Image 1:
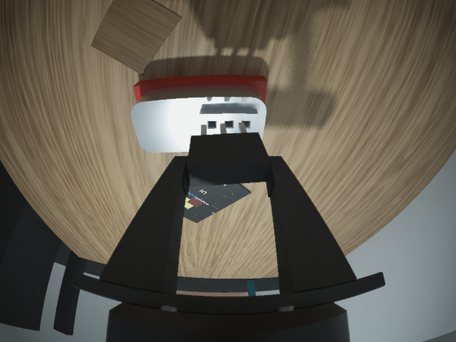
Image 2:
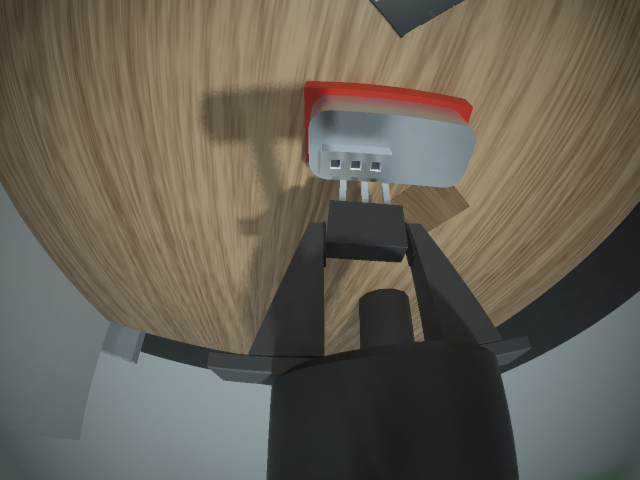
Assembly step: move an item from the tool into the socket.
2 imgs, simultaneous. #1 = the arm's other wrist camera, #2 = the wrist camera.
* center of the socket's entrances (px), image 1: [228, 124]
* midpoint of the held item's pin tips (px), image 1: [222, 125]
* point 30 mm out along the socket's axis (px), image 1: [231, 151]
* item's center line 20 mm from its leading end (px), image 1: [224, 142]
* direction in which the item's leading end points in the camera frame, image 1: [-0.09, -0.65, 0.75]
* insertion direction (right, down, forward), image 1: [-0.04, -0.70, 0.71]
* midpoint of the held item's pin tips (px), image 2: [364, 183]
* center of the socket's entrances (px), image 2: [355, 165]
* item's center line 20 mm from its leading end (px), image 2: [365, 209]
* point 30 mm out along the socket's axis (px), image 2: [359, 199]
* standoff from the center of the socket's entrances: 10 mm
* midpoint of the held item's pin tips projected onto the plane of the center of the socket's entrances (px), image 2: [362, 173]
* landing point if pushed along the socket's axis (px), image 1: [222, 118]

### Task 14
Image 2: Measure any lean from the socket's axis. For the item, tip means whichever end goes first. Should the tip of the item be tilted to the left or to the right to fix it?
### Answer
The tip should be tilted to the left.

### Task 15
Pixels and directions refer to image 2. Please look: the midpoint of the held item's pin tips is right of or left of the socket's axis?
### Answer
right

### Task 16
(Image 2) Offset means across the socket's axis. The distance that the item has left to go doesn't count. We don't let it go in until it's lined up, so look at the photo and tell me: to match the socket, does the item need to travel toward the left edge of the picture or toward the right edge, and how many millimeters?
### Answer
Toward the left edge, 4 mm

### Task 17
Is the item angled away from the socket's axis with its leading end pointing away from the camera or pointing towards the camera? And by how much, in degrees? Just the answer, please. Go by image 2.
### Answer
3° towards

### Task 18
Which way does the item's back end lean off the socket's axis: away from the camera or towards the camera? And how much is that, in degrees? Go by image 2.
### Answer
3° away

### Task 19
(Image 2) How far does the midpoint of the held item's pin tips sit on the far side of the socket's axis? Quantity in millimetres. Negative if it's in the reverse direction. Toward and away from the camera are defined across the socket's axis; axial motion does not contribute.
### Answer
6

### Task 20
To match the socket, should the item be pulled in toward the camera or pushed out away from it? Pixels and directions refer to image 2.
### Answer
Pulled in

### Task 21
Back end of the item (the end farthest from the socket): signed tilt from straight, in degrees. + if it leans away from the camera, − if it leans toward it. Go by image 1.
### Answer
-3°

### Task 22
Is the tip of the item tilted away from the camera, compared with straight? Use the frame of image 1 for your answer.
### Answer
Yes
